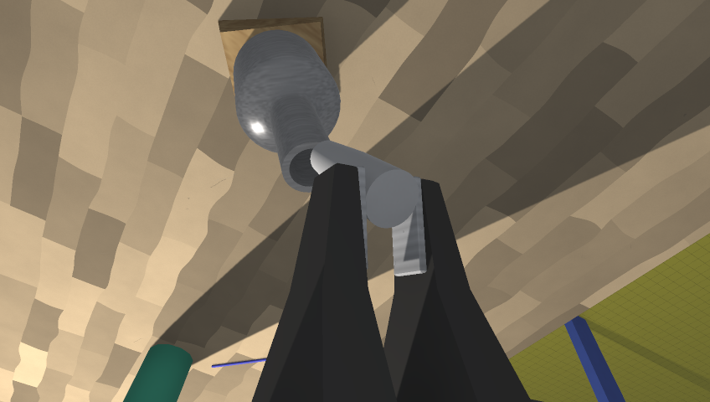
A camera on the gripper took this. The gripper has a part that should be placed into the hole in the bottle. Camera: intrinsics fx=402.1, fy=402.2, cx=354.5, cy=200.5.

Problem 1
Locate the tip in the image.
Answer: (326, 157)

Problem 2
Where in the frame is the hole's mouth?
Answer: (311, 168)

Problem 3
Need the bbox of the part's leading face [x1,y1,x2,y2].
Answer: [310, 140, 342, 173]

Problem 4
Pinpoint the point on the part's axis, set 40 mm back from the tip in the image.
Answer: (383, 193)

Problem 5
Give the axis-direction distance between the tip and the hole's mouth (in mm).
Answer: 4 mm

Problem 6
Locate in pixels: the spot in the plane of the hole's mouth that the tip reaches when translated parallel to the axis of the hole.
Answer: (324, 152)

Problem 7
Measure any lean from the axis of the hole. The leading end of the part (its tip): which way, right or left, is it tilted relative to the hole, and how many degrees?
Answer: Left, 14°

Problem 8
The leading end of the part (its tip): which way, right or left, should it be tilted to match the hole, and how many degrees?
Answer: Right, 14°

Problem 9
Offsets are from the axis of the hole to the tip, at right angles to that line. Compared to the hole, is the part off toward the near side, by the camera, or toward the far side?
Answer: Toward the near side, 4 mm.

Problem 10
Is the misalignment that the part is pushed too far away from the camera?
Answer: No

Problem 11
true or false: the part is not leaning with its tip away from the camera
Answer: false

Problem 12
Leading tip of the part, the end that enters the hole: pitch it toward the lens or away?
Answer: Toward the lens

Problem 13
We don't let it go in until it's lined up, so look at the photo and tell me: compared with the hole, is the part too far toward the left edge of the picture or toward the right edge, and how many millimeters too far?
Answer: Toward the right edge, 7 mm

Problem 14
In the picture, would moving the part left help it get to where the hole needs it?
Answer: Yes
